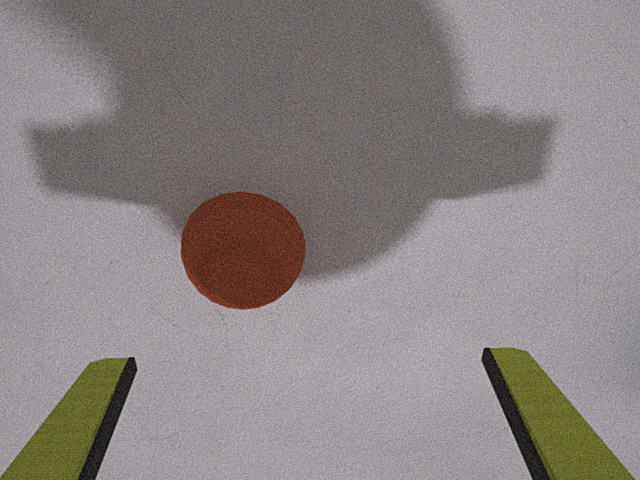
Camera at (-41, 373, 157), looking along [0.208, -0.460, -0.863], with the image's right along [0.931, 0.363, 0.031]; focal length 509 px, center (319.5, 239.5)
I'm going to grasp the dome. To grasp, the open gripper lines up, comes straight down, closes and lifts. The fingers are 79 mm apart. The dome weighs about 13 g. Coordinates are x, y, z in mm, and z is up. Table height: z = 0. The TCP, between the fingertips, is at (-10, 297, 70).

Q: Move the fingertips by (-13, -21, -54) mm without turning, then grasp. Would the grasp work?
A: No

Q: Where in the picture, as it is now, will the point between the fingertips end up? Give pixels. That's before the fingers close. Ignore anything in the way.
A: (250, 277)

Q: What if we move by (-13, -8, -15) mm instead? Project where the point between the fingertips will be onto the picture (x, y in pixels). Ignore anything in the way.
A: (249, 326)

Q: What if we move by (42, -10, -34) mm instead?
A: (424, 337)

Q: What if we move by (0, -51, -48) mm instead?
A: (258, 363)

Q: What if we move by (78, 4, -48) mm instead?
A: (529, 308)

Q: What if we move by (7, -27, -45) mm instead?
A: (300, 326)

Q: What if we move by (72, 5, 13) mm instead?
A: (611, 462)

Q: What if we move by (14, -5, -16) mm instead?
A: (354, 342)
